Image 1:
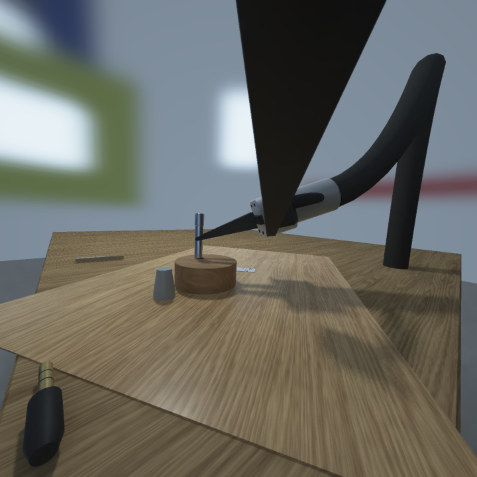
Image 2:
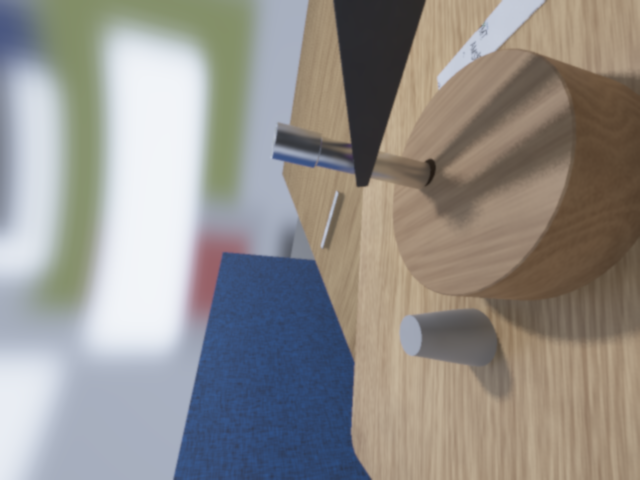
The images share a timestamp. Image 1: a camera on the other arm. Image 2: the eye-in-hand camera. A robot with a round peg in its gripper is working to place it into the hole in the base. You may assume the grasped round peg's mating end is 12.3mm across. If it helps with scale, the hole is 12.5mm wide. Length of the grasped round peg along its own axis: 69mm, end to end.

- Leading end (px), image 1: (198, 257)
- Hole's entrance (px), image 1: (200, 258)
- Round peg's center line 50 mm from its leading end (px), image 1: (199, 225)
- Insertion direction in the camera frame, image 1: [-0.04, 0.99, 0.12]
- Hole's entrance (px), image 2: (427, 172)
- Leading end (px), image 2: (422, 176)
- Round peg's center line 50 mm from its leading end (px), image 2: (317, 151)
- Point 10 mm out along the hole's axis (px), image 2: (407, 169)
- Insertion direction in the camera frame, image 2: [0.96, 0.10, 0.26]
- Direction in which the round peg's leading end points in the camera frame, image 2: [0.96, 0.16, 0.23]
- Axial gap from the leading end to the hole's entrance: 1 mm
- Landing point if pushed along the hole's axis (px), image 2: (423, 176)
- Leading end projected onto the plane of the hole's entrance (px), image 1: (198, 258)

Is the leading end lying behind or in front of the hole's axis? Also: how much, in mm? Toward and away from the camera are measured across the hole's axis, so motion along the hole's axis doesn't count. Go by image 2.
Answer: Behind, 2 mm

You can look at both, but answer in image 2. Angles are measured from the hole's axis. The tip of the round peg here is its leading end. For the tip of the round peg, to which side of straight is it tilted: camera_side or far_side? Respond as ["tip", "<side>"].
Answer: ["tip", "camera_side"]

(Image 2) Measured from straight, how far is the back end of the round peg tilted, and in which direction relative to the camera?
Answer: 2°, away from the camera

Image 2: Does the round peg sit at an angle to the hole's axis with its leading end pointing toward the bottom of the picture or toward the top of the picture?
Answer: Down

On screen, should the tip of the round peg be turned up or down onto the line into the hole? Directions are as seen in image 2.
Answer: up
